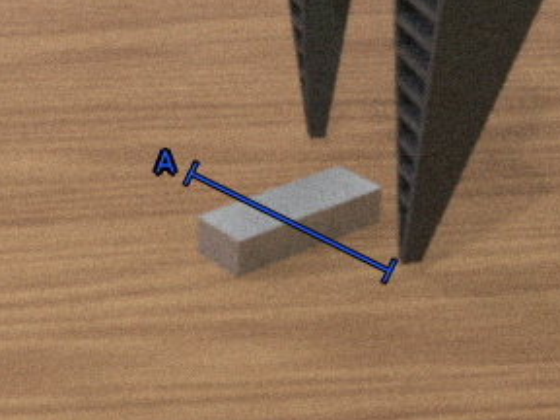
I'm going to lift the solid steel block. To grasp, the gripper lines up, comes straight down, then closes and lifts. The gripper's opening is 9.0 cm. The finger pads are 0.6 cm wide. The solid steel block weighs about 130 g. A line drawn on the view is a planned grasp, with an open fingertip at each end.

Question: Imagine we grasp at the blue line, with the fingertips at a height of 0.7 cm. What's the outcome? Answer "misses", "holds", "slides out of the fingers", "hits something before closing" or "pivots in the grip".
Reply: holds
